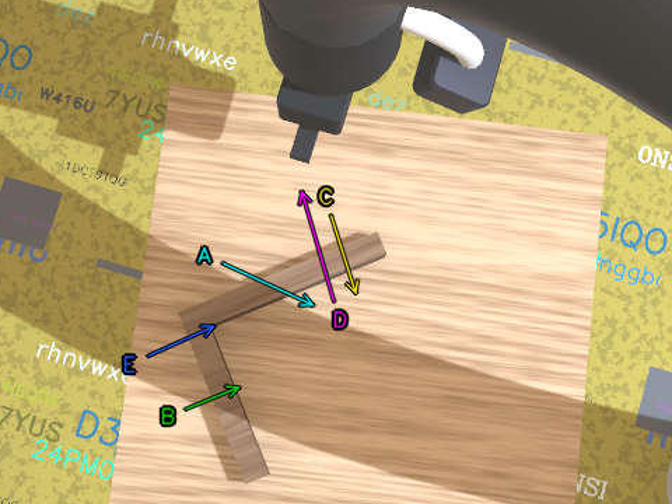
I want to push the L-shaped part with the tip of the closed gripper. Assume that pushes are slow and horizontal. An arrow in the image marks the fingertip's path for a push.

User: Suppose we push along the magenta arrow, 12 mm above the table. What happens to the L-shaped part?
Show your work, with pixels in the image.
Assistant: The push goes from [334, 301] to [301, 192].
In the image, it goes mostly up.
The center of mass is at [260, 334].
The push's line passes right of the center of mass.
Pushing up, right of the center of mass, turns it counterclockwise.
Answer: It slides, and turns counterclockwise by about 35° (seen from above).
